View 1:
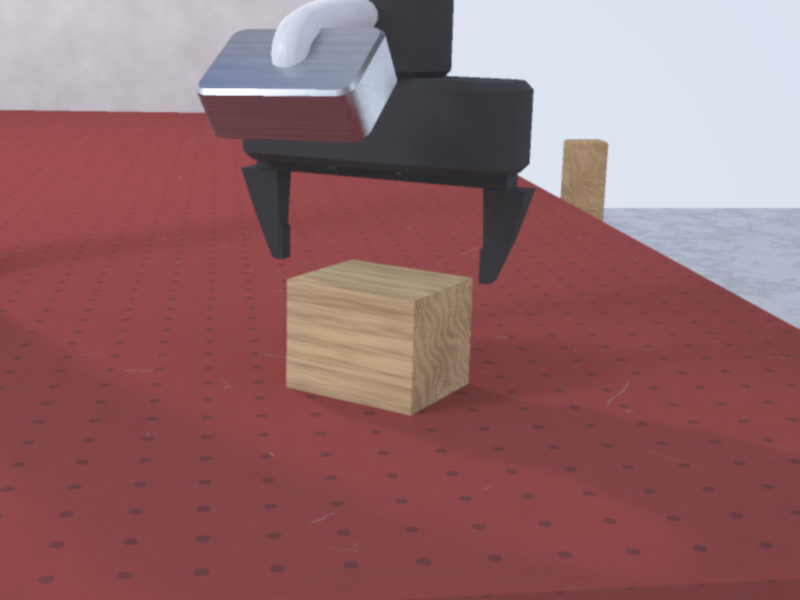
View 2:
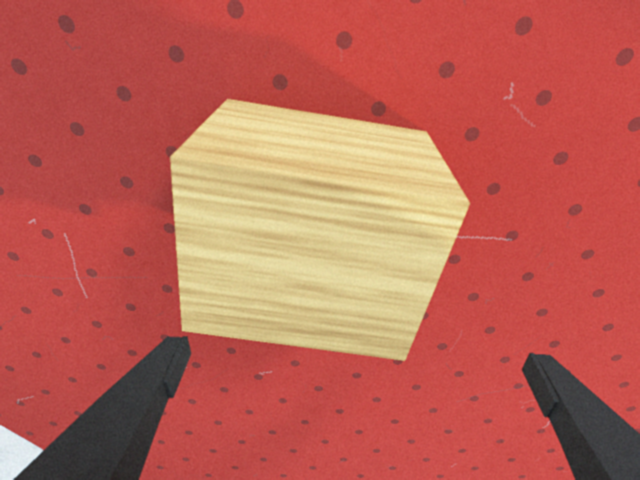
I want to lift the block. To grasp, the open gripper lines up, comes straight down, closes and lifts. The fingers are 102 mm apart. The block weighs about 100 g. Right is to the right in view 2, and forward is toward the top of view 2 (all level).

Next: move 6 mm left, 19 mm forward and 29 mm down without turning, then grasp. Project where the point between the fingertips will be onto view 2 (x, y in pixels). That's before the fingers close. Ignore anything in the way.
(336, 245)

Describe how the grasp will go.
It's held firmly, and lifts cleanly.

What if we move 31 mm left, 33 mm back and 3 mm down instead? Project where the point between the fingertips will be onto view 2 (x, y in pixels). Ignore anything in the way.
(264, 404)

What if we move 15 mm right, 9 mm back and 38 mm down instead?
(388, 292)

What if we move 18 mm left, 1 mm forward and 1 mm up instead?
(295, 352)

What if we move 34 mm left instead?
(245, 348)
